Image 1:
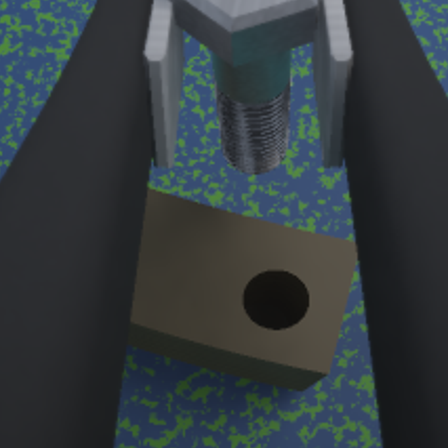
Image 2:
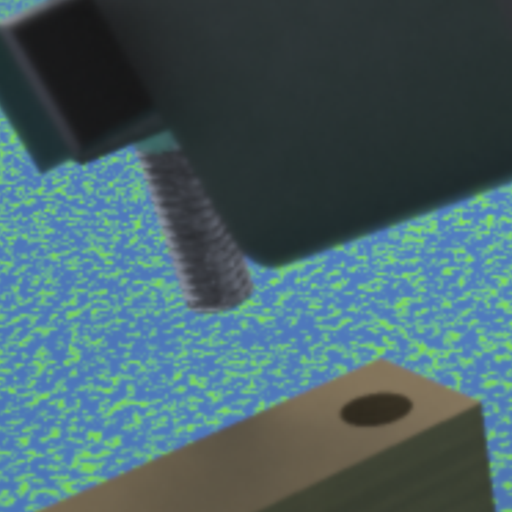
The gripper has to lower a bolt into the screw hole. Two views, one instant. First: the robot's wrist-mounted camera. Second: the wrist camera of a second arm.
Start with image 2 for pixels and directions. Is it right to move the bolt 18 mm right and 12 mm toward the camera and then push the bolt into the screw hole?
Not yet. Swing the bolt's upper end 5 deg right and 3 deg away from the camera, pivoting on its leading end. Then make that move, and push it straight in.
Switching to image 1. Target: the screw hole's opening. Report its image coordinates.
(276, 299)
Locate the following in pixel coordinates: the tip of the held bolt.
(254, 146)
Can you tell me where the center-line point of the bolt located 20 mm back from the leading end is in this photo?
(252, 85)
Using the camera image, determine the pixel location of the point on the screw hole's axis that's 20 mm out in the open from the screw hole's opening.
(291, 271)
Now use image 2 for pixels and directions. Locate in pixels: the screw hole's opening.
(376, 409)
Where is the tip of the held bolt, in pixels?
(220, 298)
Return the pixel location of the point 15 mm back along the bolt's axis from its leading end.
(189, 198)
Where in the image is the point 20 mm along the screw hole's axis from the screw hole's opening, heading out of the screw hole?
(354, 276)
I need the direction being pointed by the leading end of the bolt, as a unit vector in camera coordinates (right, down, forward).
[0.15, 0.81, 0.56]
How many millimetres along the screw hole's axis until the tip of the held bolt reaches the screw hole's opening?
15 mm
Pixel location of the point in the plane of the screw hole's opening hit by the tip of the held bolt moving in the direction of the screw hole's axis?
(241, 396)
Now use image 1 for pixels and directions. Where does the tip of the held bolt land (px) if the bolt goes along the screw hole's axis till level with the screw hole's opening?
(247, 180)
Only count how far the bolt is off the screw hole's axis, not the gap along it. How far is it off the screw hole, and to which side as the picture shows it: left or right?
10 mm to the left
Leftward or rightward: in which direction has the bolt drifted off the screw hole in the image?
Leftward
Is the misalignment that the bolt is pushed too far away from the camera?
Yes
